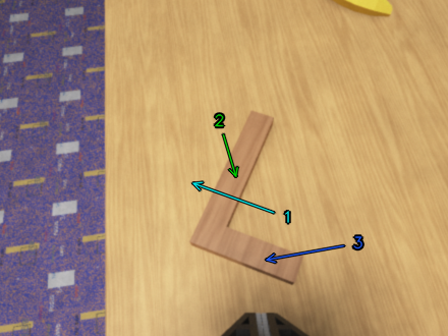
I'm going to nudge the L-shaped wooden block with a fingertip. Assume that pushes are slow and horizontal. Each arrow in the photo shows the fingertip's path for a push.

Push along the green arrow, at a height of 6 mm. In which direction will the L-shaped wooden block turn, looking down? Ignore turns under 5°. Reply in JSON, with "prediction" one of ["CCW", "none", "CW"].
{"prediction": "CW"}
